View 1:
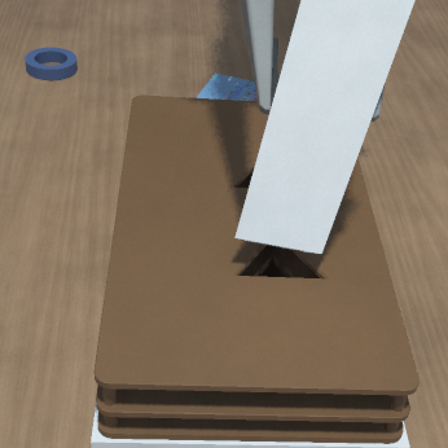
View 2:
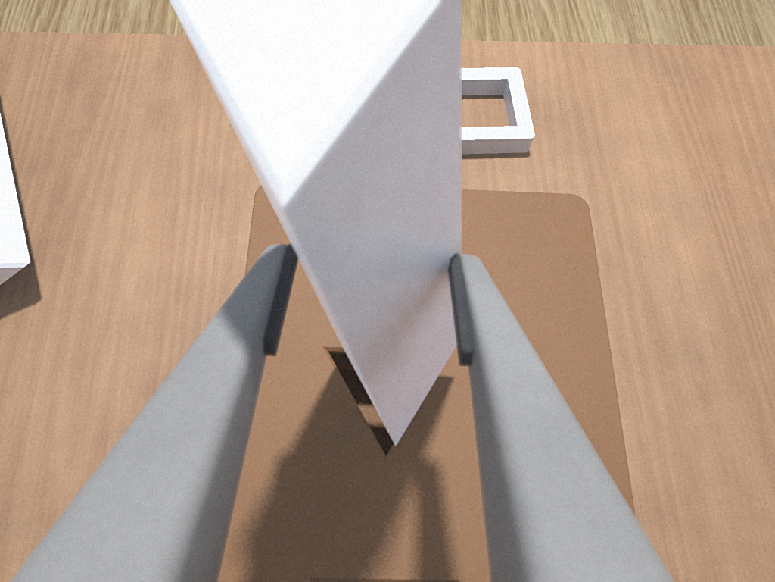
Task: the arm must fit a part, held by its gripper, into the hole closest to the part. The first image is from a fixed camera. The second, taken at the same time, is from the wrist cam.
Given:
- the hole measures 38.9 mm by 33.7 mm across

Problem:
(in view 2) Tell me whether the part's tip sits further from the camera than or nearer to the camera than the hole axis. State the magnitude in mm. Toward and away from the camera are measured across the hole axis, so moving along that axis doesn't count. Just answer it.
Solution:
0 mm

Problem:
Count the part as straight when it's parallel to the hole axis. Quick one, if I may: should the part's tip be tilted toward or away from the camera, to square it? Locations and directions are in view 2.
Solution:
Toward

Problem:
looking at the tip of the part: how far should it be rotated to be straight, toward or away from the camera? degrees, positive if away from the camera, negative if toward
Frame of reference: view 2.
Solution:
-3.4°

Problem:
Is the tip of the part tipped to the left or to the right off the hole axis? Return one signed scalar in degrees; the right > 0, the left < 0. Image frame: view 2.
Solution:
8.6

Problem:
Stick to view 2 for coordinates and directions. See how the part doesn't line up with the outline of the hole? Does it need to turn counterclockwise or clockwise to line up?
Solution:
counterclockwise

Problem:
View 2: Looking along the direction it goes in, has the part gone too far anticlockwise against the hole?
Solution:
No
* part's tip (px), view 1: (276, 233)
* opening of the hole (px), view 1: (279, 259)
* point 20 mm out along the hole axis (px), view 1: (284, 223)
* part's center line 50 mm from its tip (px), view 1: (309, 131)
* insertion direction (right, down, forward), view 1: [-0.08, 0.75, 0.66]
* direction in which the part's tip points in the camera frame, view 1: [-0.23, 0.75, 0.61]
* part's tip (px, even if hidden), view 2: (398, 372)
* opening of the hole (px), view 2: (387, 384)
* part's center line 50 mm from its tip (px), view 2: (378, 307)
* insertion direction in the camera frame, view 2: [-0.05, 0.44, 0.90]
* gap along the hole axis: 14 mm
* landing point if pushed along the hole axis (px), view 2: (395, 387)
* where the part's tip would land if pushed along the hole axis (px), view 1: (273, 258)
